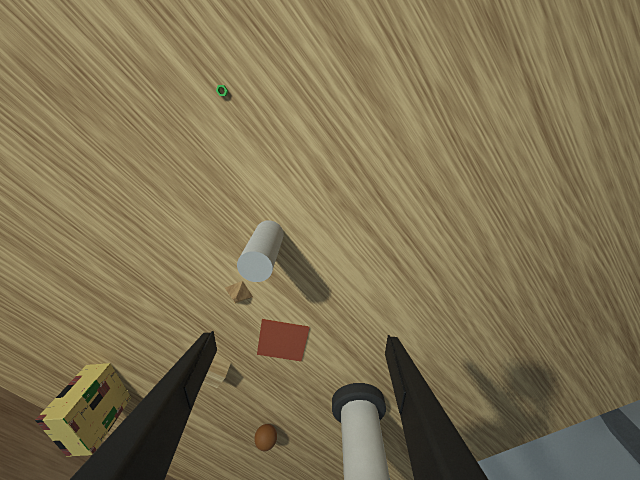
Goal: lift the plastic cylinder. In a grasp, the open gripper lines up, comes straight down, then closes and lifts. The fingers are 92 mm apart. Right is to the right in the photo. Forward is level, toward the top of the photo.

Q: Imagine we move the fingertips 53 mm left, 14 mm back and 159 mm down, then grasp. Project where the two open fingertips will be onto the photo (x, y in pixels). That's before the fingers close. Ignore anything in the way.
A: (220, 239) and (305, 241)

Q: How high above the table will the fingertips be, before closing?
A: 47 mm

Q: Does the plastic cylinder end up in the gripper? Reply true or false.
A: true

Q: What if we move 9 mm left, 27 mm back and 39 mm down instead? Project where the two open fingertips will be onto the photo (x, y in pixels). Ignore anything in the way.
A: (228, 327) and (358, 330)
